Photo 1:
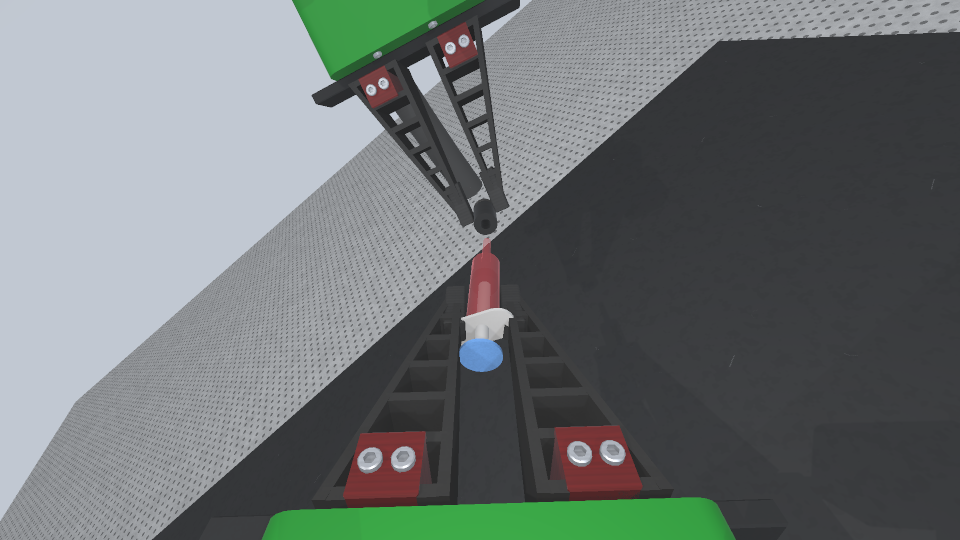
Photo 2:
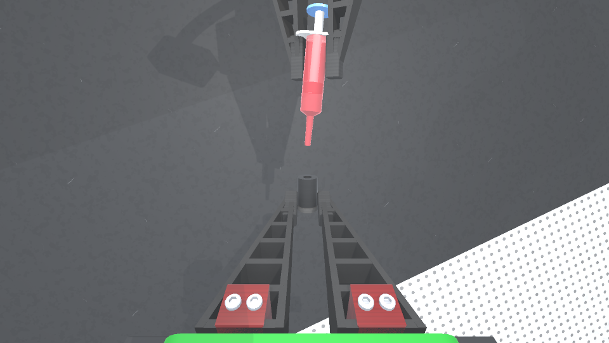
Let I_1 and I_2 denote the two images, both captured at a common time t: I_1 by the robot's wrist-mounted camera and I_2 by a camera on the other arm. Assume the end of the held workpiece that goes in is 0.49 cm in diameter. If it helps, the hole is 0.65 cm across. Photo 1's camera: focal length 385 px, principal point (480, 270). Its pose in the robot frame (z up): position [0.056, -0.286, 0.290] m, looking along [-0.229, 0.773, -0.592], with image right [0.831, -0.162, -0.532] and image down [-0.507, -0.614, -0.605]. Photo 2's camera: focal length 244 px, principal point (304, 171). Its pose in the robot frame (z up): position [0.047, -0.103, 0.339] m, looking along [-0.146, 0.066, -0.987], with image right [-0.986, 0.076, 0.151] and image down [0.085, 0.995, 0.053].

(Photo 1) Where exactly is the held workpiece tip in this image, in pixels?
(487, 240)
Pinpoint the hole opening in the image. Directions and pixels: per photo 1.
(485, 224)
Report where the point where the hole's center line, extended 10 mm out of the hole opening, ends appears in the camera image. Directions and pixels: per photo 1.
(486, 231)
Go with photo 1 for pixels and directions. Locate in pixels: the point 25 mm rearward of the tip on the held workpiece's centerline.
(485, 266)
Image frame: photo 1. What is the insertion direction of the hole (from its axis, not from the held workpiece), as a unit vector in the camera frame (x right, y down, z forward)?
[-0.02, -0.51, 0.86]
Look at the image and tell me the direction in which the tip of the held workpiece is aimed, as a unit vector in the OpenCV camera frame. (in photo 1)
[0.04, -0.58, 0.81]
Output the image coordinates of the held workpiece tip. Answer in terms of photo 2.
(307, 145)
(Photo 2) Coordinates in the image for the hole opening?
(307, 176)
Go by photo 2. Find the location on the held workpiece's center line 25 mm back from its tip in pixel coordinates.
(310, 108)
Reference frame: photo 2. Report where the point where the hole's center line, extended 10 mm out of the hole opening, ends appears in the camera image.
(307, 163)
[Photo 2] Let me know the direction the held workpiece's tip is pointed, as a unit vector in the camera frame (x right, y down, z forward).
[-0.09, 0.98, 0.19]
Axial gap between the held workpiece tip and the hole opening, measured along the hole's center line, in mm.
23 mm
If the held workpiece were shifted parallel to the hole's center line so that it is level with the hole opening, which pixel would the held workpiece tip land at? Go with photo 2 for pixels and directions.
(307, 176)
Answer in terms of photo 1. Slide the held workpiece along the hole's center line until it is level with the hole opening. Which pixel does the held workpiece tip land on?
(485, 224)
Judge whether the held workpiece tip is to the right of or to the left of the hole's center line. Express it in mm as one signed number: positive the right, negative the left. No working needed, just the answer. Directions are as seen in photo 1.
0
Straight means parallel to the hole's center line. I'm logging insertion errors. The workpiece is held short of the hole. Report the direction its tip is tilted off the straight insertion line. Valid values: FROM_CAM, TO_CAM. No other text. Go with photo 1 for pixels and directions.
TO_CAM
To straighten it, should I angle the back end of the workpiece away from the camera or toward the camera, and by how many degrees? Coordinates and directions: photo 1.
Toward the camera, 4 degrees
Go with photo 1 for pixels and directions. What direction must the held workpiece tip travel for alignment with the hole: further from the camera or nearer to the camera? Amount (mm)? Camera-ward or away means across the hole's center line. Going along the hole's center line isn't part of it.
0 mm
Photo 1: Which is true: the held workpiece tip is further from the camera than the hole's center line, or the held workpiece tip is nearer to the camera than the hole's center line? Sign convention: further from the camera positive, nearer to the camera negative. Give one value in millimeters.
0
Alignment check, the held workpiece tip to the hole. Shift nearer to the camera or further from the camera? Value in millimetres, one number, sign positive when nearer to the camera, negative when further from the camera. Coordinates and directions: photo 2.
0
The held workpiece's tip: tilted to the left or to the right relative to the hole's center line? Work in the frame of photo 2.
left
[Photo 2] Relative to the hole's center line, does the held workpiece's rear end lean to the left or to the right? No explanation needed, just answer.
right
